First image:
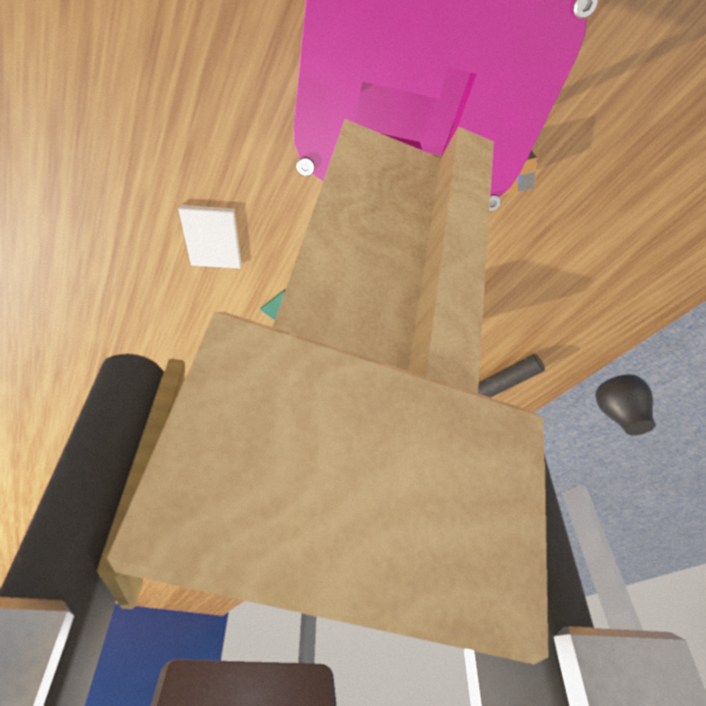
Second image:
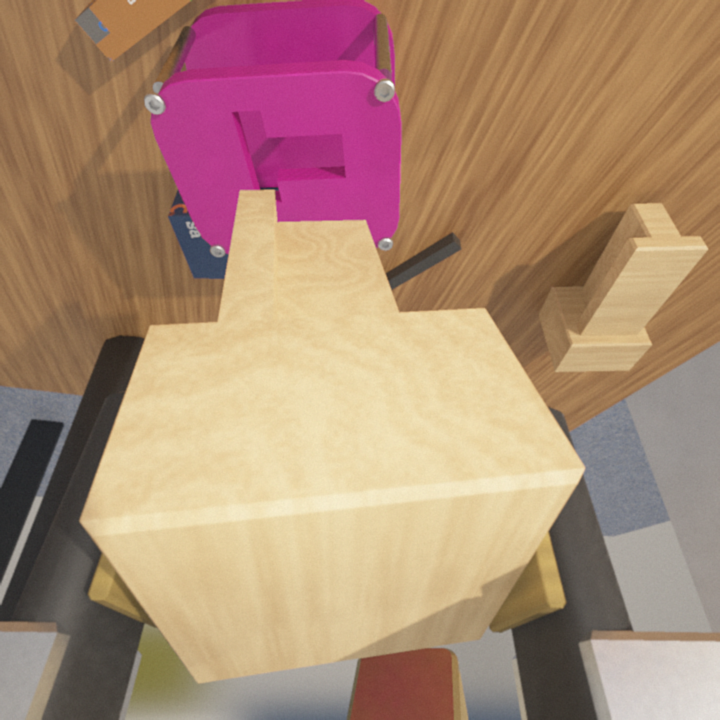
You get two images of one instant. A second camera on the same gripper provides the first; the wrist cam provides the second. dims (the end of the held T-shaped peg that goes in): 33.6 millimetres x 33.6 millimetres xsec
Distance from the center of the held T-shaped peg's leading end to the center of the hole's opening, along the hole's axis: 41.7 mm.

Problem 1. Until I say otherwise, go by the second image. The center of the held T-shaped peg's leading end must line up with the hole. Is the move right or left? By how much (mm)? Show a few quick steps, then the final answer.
Tip at (307, 246), hole at (294, 159)
Gap along the axis ≈ 41.7 mm
Pushed straight in, it lands at (314, 162)
Its miss has a component of 20.3 px right
Scale that way ≈ 2.96 px/mm
Offset = 20.3 / 2.96 = 6.9 mm
So: 6.9 mm left
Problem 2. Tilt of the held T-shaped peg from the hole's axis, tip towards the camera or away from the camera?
away
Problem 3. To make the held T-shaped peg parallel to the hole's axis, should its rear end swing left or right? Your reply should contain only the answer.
left
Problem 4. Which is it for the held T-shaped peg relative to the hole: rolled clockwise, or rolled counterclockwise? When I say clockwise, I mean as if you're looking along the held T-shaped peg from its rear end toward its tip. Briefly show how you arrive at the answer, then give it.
Across its tip, its midline runs from (252, 247) to (359, 244)
Matched to the hole, that would run from (253, 253) to (359, 238)
So it's rolled about 6° clockwise
So: clockwise
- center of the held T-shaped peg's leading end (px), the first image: (399, 169)
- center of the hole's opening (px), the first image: (407, 120)
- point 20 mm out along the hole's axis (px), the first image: (413, 145)
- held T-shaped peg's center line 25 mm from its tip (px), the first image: (383, 239)
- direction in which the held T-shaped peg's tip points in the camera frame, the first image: [0.20, -0.85, 0.48]
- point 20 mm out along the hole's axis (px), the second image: (289, 196)
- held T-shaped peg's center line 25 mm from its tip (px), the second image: (312, 291)
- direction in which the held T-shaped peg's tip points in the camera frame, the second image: [-0.14, -0.65, 0.75]
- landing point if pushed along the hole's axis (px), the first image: (388, 111)
